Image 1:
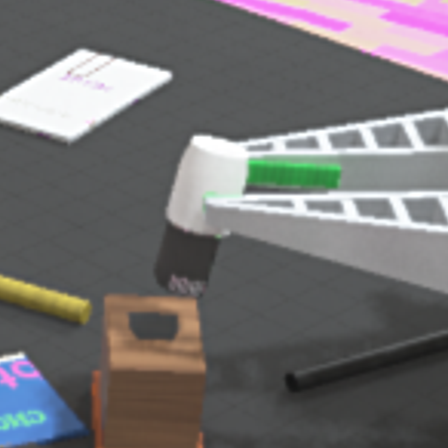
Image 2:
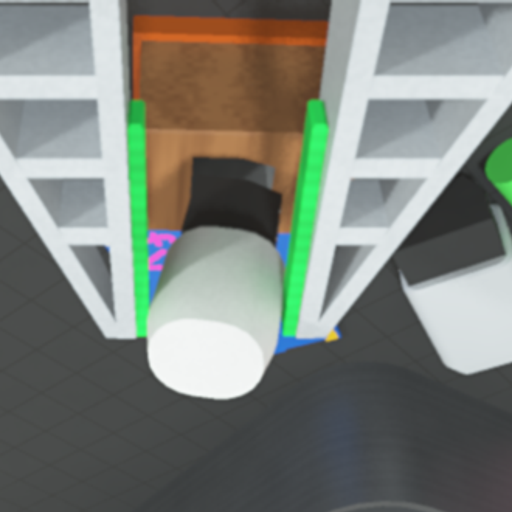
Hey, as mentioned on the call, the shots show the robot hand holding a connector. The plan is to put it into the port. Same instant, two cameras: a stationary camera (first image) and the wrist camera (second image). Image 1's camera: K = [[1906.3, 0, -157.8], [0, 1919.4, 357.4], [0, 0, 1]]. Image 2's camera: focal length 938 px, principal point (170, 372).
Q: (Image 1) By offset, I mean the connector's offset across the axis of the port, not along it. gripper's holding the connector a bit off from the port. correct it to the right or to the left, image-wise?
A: to the left
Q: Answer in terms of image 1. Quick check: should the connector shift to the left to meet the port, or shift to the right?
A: It should shift to the left.
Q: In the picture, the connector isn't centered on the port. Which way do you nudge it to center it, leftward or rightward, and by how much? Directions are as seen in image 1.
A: Leftward, 5.5 mm
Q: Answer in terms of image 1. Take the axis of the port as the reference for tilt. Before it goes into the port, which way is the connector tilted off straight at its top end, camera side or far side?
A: Far side
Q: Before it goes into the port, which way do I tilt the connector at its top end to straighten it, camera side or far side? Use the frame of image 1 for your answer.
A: Camera side
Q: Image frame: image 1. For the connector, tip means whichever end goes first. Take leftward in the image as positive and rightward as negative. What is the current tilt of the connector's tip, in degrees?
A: 10.2°
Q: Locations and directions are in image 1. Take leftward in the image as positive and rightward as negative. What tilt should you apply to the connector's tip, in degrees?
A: -10.2°
